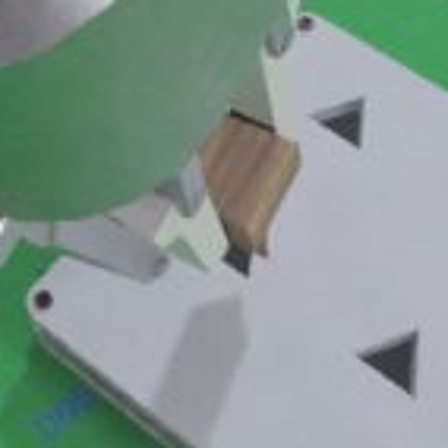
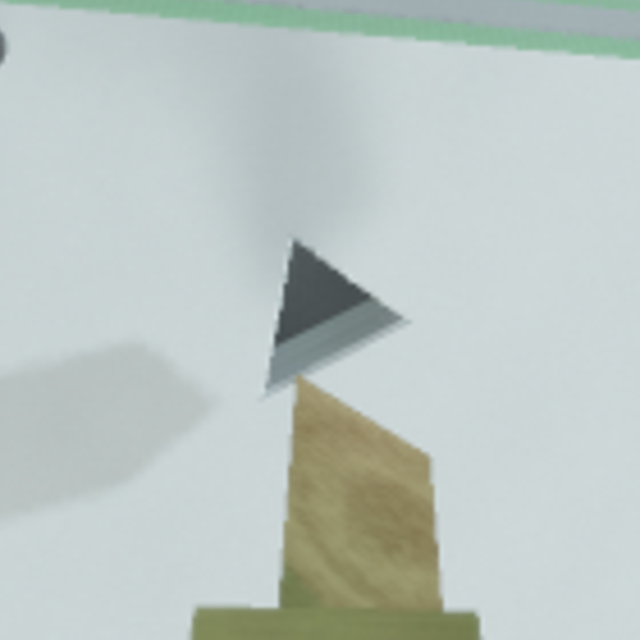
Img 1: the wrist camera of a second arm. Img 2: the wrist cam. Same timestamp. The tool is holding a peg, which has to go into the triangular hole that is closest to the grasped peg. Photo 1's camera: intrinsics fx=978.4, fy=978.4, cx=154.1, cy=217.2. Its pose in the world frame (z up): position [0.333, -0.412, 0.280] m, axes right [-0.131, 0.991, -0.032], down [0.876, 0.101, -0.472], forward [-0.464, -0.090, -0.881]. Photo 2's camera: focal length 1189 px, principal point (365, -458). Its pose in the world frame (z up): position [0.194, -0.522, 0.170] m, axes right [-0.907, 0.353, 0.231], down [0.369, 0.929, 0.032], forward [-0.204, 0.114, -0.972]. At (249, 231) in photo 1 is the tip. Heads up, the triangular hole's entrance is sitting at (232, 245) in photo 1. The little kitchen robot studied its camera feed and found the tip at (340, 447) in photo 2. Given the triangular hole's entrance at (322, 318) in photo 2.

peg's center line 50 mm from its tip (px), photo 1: (226, 166)
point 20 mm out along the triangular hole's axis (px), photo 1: (235, 212)
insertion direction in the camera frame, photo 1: [0.03, 0.47, 0.88]
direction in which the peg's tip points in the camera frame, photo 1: [0.19, 0.31, 0.93]
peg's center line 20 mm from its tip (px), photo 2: (336, 596)
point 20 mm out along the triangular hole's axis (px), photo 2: (357, 438)
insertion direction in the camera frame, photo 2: [-0.23, -0.03, 0.97]
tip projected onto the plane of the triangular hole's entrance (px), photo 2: (315, 356)
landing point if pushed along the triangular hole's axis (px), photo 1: (246, 254)

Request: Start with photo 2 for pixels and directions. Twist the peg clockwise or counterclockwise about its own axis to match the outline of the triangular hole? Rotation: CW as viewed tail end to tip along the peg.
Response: clockwise

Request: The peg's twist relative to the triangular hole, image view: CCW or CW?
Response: CCW

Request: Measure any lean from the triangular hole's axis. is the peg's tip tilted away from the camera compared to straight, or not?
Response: yes

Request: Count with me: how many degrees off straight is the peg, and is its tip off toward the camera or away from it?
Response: 6.8 degrees, away from the camera.

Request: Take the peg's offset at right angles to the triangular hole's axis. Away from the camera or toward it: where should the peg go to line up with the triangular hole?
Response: Toward it

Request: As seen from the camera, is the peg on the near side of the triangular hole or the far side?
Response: far

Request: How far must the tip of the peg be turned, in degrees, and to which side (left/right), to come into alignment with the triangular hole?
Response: 11.7 degrees, left

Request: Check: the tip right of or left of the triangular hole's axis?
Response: left
